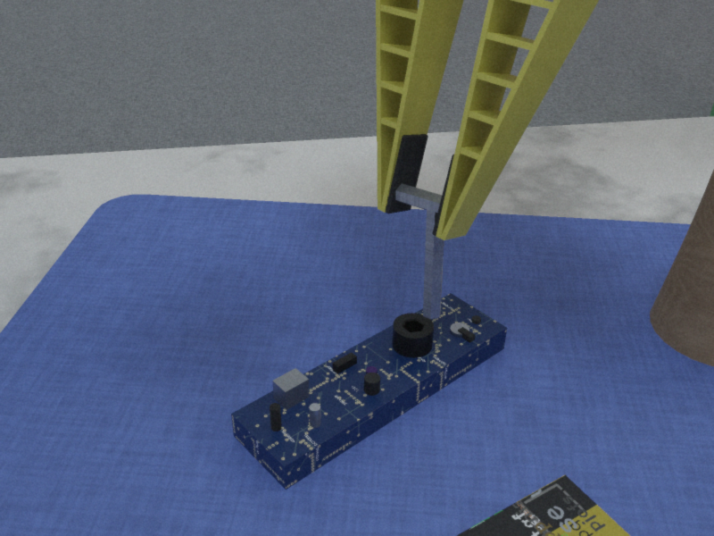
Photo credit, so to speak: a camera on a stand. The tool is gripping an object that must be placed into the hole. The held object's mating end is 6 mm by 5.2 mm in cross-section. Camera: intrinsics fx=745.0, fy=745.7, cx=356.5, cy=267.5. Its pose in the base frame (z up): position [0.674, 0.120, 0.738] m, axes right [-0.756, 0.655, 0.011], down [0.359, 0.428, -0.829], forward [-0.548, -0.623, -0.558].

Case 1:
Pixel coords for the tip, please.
(431, 315)
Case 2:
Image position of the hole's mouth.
(413, 325)
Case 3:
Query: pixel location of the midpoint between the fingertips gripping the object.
(420, 222)
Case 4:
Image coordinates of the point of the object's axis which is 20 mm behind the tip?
(434, 257)
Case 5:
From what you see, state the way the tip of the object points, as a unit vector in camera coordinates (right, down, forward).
[0.01, 0.90, 0.44]
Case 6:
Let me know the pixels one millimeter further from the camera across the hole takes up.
1.9
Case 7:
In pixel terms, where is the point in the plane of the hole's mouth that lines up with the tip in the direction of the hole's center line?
(429, 338)
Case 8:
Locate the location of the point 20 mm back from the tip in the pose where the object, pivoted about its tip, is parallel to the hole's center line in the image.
(436, 261)
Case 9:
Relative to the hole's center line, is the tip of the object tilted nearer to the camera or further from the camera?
Nearer
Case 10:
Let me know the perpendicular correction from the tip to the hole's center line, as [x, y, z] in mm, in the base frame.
[-0.6, -8.0, 0.0]
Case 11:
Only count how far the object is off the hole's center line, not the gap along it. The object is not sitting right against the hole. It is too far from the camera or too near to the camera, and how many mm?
Too near to the camera, by 6 mm.
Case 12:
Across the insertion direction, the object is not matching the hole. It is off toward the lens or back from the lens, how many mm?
Toward the lens, 6 mm.
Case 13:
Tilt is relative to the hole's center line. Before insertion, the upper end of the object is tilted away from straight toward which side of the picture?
Left
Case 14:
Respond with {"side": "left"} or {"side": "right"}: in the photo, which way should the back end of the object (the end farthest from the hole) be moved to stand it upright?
{"side": "right"}
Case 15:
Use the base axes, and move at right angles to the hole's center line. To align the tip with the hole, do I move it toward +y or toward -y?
-y
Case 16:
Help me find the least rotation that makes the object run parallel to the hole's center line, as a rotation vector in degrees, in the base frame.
[-6, 4, 0]
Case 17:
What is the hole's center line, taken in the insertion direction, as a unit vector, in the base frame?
[0.00, 0.00, -1.00]
